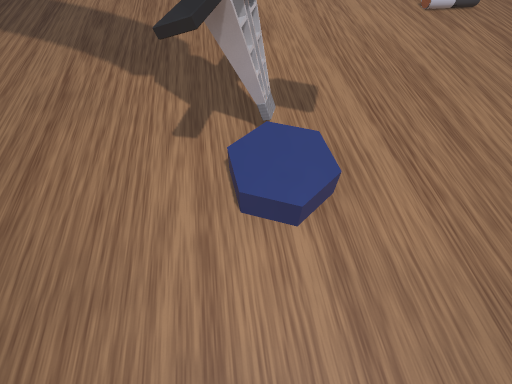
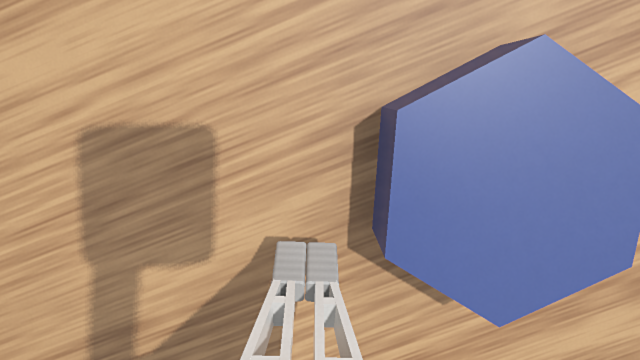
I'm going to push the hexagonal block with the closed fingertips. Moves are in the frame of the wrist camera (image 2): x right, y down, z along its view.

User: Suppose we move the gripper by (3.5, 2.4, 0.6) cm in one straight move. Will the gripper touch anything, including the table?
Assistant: No

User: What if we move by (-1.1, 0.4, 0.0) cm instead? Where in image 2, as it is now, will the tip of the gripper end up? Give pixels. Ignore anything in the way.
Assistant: (269, 264)
